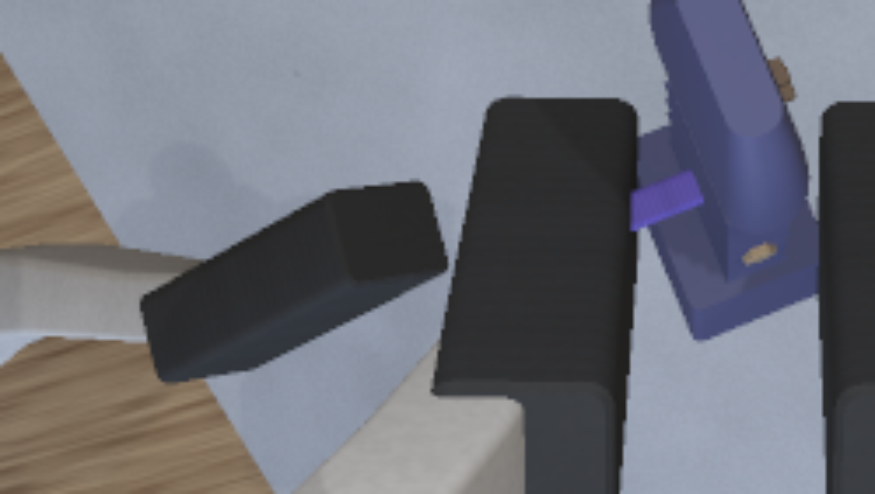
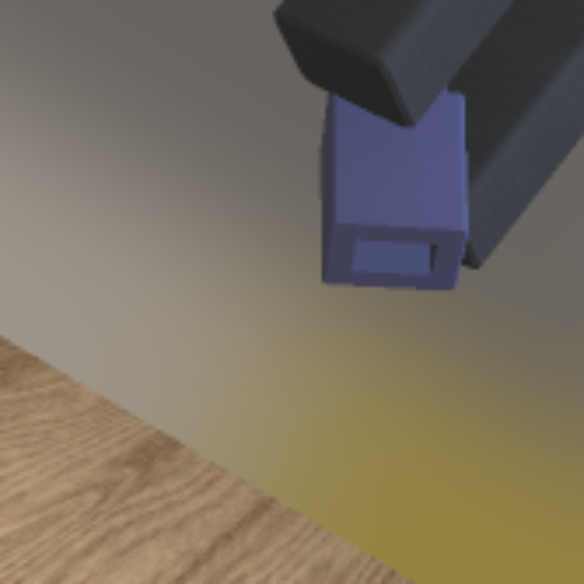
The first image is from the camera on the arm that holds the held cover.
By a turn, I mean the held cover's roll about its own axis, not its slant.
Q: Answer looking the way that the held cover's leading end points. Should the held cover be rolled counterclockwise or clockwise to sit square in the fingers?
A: clockwise
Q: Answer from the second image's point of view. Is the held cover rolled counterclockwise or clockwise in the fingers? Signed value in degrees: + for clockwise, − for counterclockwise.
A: 23
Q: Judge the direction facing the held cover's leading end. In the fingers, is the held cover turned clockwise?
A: yes
